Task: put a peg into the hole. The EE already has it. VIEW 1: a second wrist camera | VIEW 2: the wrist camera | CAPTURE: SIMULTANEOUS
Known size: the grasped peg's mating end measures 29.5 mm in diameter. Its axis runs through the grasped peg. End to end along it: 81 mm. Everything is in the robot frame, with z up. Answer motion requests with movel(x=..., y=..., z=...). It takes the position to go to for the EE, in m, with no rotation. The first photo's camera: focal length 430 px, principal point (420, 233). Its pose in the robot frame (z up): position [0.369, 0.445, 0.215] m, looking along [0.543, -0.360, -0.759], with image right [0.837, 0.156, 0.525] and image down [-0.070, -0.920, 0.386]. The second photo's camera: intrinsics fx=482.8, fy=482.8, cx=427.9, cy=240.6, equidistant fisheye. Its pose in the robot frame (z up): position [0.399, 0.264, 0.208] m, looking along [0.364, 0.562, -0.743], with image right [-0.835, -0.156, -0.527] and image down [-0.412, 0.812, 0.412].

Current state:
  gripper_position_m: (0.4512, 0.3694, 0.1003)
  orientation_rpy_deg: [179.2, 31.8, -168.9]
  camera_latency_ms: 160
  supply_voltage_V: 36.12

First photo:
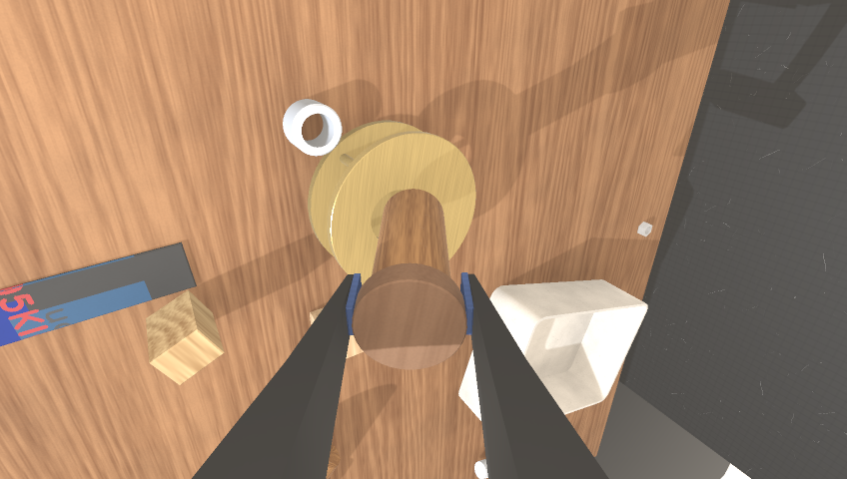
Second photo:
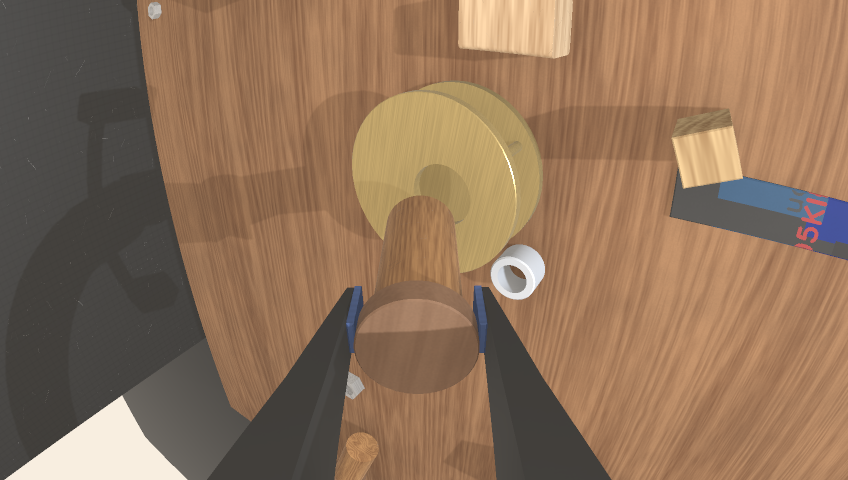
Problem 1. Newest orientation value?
[179.2, 31.8, -168.9]
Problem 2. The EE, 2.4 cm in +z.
movel(x=0.4512, y=0.3694, z=0.1243)
